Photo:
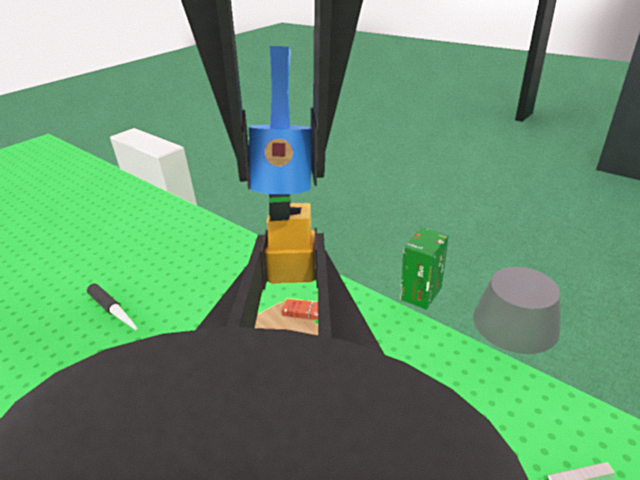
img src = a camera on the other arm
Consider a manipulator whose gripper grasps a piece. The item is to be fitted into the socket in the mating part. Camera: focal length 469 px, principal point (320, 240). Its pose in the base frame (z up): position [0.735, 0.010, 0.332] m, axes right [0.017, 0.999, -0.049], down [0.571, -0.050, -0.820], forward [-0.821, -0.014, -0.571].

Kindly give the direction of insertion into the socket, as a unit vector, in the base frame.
[0.30, -0.02, -0.95]
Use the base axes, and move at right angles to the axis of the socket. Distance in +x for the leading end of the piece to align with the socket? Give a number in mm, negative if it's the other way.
-9.1
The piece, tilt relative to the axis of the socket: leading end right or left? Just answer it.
Left
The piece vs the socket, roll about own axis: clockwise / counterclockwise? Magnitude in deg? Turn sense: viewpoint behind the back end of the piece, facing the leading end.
Counterclockwise, 1.4°
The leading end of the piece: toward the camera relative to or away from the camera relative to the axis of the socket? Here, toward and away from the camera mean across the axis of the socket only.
Toward
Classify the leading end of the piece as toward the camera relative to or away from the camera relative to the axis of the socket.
Toward
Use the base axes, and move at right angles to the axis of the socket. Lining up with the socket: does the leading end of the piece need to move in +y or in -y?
+y
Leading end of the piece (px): (280, 216)
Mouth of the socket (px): (289, 210)
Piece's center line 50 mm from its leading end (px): (280, 67)
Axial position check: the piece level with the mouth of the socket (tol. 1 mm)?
Yes
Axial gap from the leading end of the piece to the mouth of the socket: 0.3 mm
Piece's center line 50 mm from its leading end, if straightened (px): (272, 67)
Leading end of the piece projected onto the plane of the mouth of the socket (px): (280, 217)
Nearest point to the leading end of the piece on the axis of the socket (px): (289, 210)
